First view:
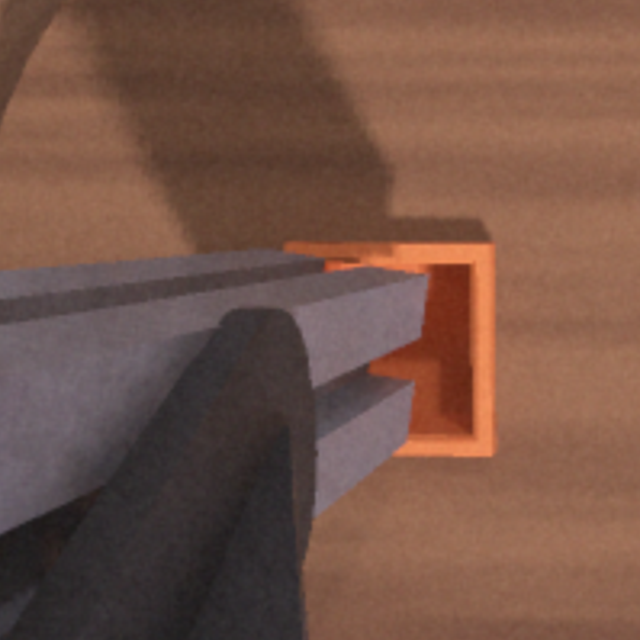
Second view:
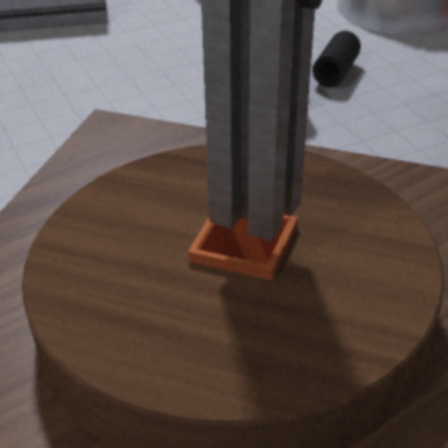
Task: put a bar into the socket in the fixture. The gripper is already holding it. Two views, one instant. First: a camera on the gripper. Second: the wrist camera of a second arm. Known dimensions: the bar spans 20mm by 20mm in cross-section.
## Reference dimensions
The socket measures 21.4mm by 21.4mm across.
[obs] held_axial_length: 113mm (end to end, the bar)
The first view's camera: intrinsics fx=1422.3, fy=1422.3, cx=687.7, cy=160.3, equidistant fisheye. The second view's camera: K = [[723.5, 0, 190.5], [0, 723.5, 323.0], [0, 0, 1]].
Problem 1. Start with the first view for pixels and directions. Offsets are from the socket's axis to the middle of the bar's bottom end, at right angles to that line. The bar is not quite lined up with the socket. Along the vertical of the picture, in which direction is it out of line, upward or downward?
Upward
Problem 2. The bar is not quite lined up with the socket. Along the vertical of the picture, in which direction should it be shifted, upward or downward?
Downward
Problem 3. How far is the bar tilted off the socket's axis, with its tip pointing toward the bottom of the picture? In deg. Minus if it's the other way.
0
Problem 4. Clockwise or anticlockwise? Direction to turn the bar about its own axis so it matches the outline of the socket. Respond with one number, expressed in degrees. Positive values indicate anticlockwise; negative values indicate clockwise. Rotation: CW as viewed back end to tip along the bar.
8
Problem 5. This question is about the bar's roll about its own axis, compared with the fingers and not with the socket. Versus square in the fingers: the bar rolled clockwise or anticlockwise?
Clockwise
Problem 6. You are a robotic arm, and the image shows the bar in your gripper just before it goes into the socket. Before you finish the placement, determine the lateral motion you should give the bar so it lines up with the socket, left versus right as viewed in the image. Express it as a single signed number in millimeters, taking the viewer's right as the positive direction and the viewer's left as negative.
+4.0 mm
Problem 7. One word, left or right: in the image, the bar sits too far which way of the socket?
left
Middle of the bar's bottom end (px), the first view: [335, 345]
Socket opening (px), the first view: [386, 349]
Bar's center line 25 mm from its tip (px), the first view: [275, 368]
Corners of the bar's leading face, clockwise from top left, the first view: [266, 248], [428, 274], [406, 442], [245, 413]
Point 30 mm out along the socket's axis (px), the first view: [325, 377]
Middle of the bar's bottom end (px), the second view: [255, 212]
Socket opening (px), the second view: [244, 233]
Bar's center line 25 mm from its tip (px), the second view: [257, 137]
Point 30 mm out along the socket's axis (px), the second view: [244, 148]
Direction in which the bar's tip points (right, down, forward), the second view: [0.05, 0.69, 0.72]
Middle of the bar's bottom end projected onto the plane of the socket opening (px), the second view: [255, 239]
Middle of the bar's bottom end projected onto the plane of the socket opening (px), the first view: [355, 338]
